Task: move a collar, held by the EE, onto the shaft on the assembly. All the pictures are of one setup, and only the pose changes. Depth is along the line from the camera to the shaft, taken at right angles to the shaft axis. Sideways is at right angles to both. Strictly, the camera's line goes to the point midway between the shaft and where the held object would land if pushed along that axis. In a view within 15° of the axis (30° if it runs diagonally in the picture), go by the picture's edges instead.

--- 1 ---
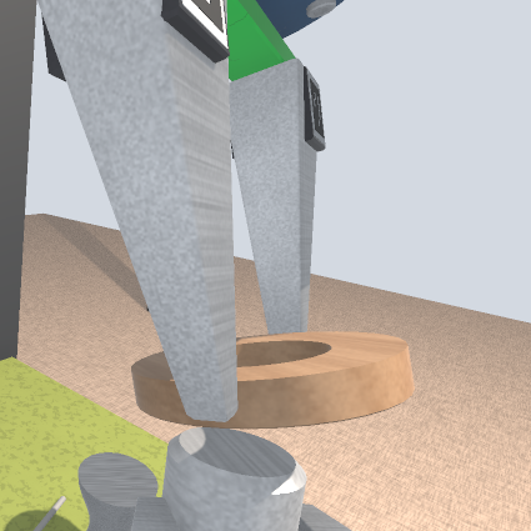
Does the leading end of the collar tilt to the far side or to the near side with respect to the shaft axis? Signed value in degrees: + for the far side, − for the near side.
-2
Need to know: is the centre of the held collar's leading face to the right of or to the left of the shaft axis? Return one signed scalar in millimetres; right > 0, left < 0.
+2.8
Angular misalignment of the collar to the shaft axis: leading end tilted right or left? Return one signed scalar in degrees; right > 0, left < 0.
+15
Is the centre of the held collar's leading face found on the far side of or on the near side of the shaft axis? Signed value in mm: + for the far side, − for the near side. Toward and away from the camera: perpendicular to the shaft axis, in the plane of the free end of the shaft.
+3.8

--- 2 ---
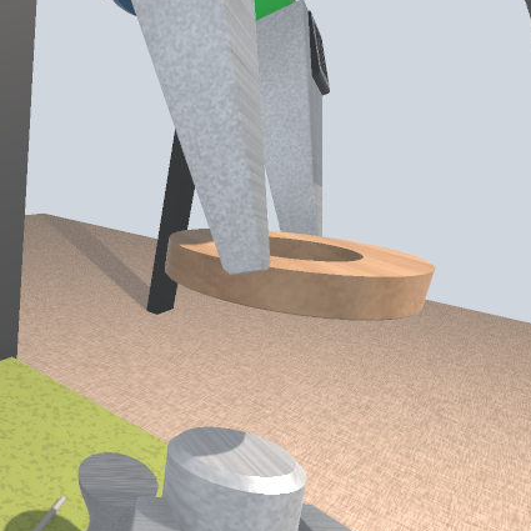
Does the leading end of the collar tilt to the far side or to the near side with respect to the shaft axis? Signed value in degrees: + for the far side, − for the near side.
+8
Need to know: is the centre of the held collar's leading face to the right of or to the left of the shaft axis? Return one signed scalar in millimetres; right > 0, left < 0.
+3.8
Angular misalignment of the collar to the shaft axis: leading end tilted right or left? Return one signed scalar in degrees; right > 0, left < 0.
-3
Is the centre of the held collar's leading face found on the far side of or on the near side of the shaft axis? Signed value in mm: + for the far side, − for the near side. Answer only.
+17.0

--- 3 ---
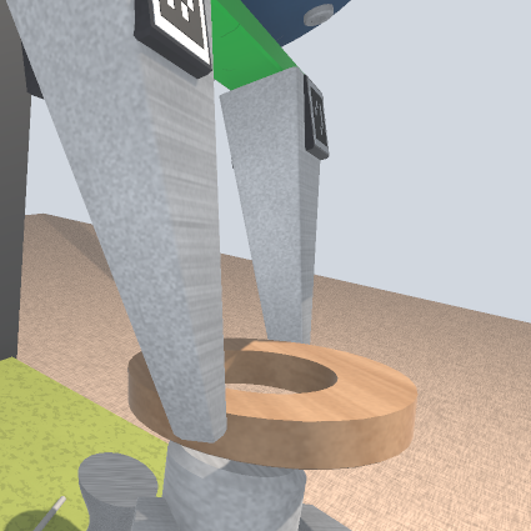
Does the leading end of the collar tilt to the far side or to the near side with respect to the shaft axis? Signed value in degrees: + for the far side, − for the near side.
+4
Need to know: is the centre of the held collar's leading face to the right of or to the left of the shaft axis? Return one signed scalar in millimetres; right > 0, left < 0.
+2.2
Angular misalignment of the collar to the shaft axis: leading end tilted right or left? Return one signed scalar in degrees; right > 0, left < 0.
+5

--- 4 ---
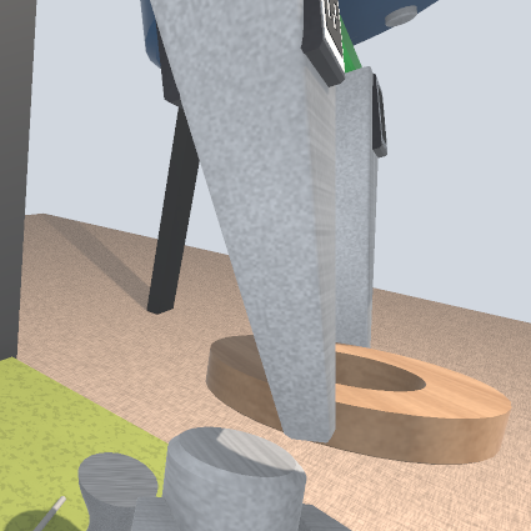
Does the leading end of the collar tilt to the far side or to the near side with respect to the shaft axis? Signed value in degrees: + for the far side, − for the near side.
+1
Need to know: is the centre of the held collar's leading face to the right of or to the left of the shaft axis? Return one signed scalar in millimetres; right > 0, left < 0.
+15.2
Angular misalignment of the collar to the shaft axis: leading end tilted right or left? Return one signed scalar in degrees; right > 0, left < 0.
-1
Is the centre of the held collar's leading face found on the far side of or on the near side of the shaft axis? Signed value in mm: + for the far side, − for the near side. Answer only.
+12.3

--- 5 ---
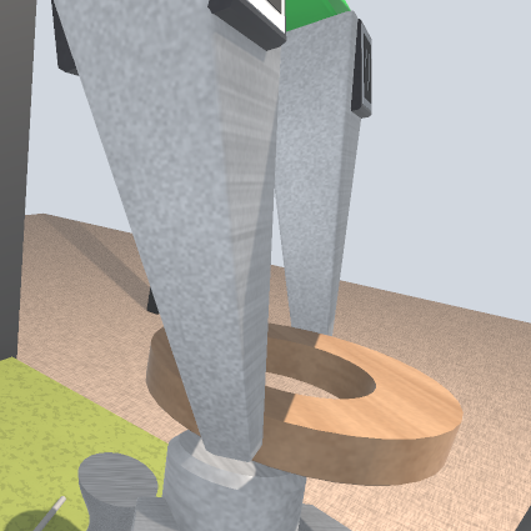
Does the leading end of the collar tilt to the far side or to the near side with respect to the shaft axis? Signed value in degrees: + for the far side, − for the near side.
+7
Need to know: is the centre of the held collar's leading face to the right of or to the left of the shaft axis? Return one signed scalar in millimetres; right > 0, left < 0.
+5.9
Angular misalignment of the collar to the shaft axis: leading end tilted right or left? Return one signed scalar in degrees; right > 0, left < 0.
-4
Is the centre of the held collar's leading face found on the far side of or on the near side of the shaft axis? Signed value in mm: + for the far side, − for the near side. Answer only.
-1.6

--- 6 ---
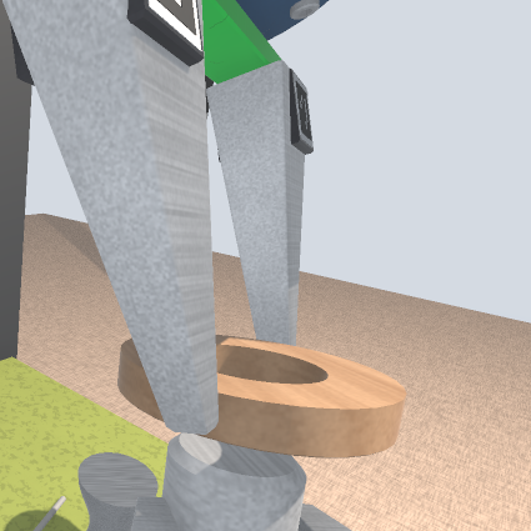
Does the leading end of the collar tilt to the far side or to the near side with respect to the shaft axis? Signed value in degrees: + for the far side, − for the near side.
0
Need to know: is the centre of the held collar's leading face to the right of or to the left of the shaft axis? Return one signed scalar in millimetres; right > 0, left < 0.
0.0
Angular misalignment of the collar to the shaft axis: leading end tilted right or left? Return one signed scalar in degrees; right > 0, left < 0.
0
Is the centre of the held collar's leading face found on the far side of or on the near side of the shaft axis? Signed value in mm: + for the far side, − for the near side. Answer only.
0.0

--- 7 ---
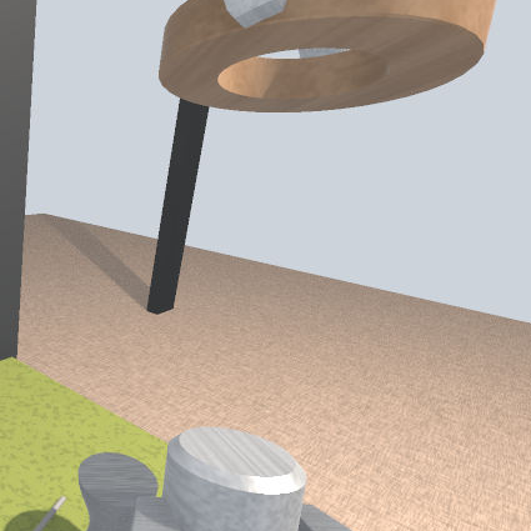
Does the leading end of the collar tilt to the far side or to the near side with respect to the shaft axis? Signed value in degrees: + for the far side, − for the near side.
-1
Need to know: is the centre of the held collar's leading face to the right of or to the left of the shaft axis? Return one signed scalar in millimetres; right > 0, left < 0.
+1.6
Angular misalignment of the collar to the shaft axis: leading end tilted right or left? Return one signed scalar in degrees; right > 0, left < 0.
-2
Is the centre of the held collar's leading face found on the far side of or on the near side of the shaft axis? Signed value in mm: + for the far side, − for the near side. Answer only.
+2.6

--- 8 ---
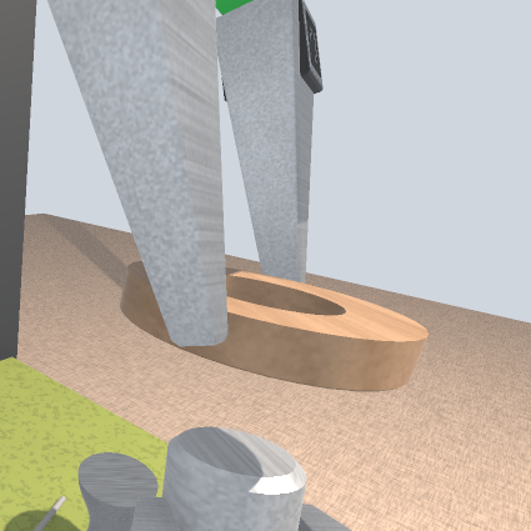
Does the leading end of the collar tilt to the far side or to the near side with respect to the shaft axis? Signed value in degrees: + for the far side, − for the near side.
+4
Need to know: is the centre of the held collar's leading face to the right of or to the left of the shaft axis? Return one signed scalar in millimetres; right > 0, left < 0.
-0.4
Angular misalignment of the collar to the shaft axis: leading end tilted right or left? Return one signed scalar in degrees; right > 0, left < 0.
-7
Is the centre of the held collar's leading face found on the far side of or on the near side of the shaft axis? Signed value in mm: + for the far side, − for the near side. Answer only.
-2.9
